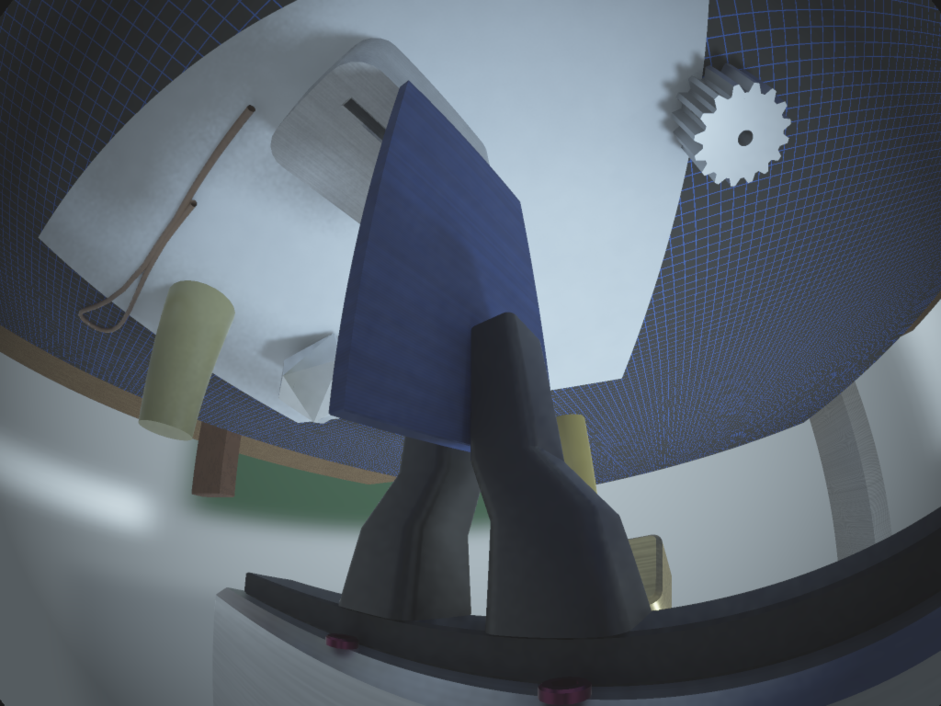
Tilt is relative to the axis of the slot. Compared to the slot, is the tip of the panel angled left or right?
Right.
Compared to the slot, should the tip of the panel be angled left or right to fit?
Left.
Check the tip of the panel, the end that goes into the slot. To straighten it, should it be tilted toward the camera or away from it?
Away from it
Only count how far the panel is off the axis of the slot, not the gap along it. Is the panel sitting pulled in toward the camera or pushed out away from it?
Pulled in toward the camera, 7.4 mm.
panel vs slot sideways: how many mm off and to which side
18.0 mm, right
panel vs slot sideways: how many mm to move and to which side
18.0 mm, left
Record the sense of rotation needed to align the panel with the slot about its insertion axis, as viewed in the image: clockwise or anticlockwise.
clockwise
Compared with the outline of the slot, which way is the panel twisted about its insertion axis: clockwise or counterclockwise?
It's twisted counterclockwise.
